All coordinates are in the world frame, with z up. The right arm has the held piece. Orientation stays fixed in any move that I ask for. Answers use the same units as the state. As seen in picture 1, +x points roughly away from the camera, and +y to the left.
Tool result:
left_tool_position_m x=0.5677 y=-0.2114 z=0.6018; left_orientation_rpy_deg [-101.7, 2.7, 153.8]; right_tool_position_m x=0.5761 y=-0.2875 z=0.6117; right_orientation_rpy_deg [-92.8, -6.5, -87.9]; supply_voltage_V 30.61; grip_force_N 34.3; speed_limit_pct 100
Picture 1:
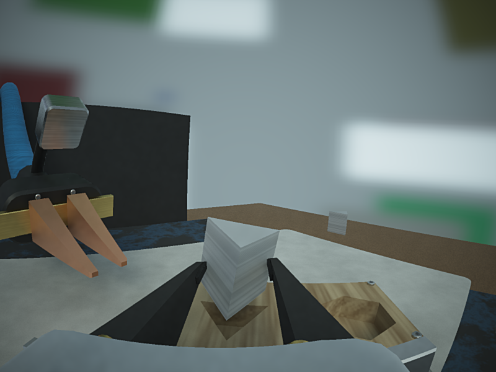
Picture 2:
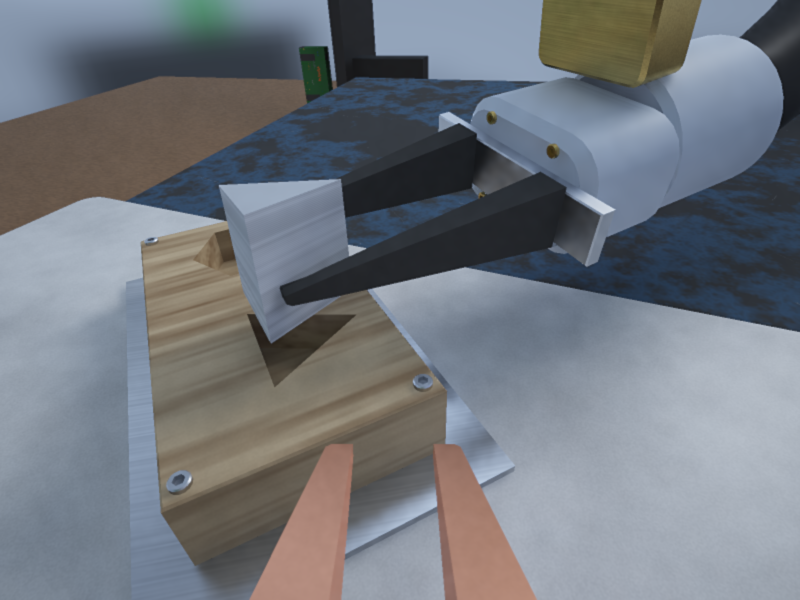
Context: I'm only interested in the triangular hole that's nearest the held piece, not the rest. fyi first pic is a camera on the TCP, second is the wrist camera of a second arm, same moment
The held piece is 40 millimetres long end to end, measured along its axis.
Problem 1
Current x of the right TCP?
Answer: 0.5761
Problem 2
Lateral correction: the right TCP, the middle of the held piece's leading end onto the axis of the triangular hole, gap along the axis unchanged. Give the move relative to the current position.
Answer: x=0.0010 y=-0.0010 z=0.0000
